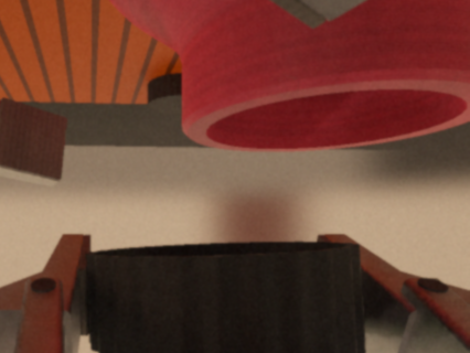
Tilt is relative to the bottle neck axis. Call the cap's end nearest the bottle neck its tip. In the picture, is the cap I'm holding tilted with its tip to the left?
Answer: Yes
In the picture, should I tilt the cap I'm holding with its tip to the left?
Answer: No
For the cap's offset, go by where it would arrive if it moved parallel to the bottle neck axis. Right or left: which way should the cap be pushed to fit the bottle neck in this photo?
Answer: It should be pushed to the right.
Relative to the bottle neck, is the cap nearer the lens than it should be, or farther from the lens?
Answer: Farther
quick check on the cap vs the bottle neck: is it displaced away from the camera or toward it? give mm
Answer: away from the camera, 7.4 mm
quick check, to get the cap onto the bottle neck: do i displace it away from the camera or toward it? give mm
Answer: toward the camera, 7.4 mm
